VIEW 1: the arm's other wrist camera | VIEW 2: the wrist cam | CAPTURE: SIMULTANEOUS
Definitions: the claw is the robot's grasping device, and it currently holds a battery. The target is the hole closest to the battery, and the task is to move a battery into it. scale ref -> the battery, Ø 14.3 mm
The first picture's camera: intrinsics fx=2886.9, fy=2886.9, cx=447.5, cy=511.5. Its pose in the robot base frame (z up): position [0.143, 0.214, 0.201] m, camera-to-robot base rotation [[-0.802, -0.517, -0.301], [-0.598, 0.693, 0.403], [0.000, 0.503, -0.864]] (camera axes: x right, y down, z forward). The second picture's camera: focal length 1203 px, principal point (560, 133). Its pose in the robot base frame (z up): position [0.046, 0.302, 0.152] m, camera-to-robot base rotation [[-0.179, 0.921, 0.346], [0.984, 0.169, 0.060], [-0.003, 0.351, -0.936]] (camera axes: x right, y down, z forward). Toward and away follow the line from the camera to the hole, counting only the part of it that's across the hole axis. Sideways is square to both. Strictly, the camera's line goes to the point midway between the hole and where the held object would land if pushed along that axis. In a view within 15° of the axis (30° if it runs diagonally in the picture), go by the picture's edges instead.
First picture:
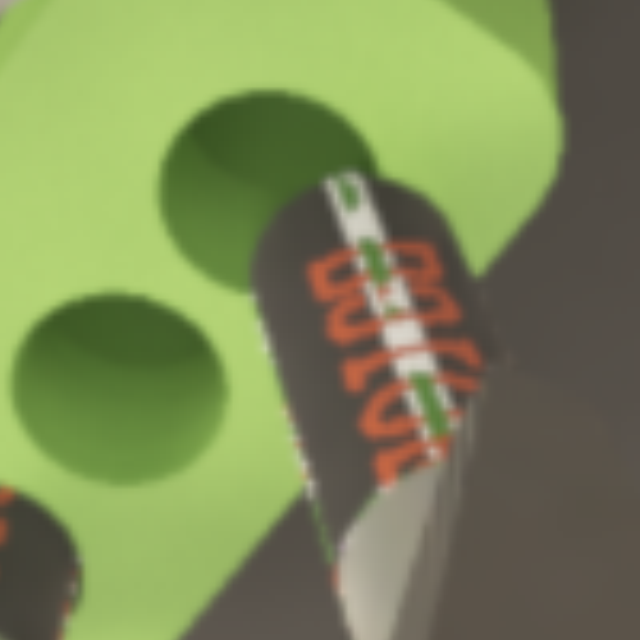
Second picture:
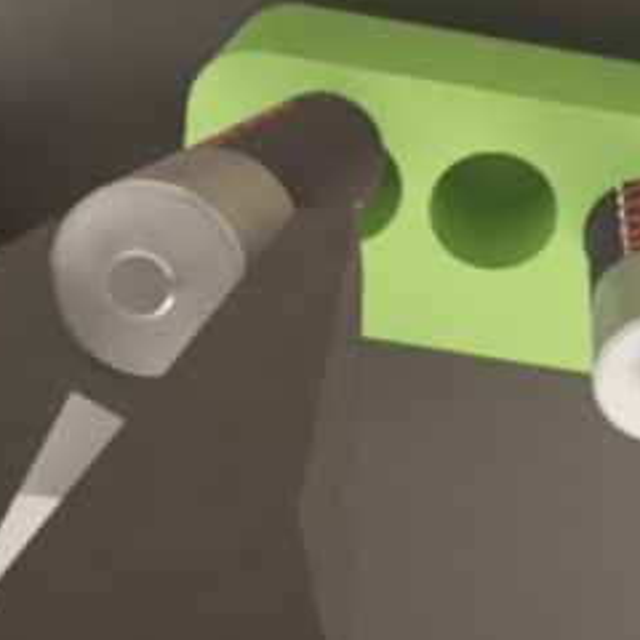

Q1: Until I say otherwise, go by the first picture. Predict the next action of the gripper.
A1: Tilt the battery's back end 12° left, pivoting on its tip. Shift the battery 6.1 mm left and 2.0 mm toward the camera. Then slide it straight in.
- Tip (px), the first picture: (354, 270)
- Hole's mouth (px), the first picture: (270, 195)
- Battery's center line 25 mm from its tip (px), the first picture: (426, 463)
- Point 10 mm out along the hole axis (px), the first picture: (262, 258)
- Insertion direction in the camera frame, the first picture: [0.00, -0.50, 0.86]
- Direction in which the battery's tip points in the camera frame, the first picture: [-0.20, -0.53, 0.83]
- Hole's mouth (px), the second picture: (337, 185)
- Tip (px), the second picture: (322, 154)
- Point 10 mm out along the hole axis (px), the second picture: (321, 221)
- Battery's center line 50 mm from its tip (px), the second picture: (146, 280)
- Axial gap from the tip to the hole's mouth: 6.0 mm
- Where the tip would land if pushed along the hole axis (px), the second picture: (332, 135)
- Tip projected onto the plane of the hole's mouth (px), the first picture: (356, 232)
